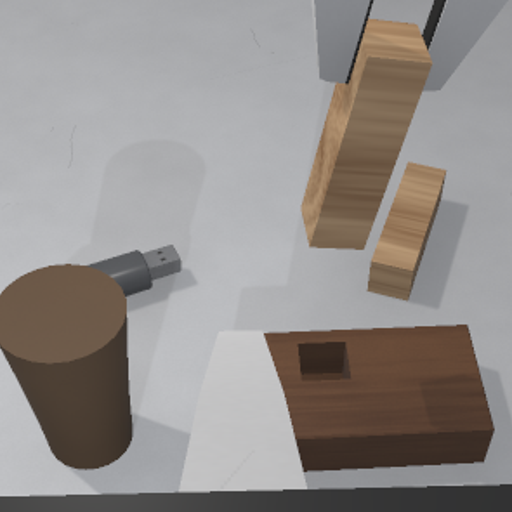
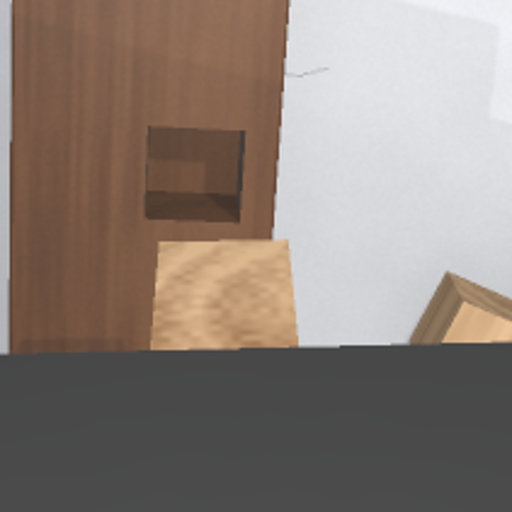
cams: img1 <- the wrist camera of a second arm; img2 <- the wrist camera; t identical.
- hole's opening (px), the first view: (324, 361)
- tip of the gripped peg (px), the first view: (331, 228)
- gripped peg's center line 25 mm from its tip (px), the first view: (356, 153)
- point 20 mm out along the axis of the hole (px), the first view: (327, 317)
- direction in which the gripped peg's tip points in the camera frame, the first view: [-0.21, 0.61, 0.77]
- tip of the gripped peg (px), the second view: (225, 295)
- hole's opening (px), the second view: (194, 175)
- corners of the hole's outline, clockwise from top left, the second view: (147, 126), (245, 131), (240, 223), (143, 218)
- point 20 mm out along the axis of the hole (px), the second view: (195, 214)
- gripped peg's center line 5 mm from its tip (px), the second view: (225, 318)
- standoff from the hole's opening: 51 mm
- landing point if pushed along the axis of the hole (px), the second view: (215, 175)
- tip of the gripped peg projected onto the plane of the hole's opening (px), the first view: (322, 353)
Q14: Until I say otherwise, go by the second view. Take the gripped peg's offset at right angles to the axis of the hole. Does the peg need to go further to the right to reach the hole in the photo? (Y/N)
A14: N
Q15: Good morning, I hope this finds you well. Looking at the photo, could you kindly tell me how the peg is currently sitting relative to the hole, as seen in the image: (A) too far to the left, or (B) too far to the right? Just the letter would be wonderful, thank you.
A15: B
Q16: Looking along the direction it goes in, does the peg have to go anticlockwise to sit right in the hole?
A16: No
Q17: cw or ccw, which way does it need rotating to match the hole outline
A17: cw
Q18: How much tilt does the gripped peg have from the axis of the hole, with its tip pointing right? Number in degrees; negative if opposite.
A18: 2
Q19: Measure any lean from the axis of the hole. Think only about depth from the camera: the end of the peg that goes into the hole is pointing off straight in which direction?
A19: Toward the camera
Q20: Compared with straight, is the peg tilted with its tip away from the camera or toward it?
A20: It's tilted with its tip toward the camera.
